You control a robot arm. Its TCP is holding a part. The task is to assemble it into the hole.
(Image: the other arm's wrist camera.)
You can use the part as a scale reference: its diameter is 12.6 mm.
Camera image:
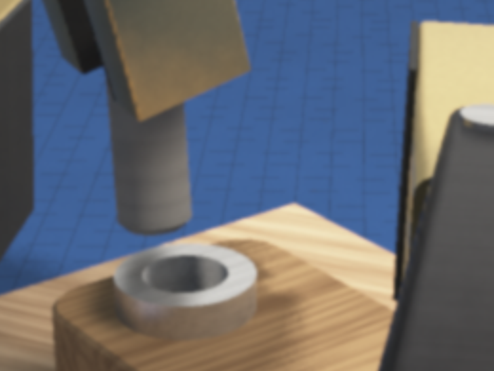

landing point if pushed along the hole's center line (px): [155, 246]

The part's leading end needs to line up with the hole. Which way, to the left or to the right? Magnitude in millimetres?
4.8 mm right
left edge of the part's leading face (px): [127, 228]

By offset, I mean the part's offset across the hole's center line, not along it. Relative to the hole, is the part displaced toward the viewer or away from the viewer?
Away from the viewer

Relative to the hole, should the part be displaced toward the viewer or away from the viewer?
Toward the viewer
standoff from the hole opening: 3.8 mm
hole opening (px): [185, 273]

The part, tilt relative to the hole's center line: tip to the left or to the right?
right

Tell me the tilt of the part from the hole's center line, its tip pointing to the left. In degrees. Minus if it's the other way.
-2
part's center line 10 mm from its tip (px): [151, 170]
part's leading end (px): [155, 226]
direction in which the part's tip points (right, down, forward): [0.04, 0.96, 0.29]

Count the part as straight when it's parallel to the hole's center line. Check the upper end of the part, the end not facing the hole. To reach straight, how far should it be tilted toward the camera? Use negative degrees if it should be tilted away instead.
6°
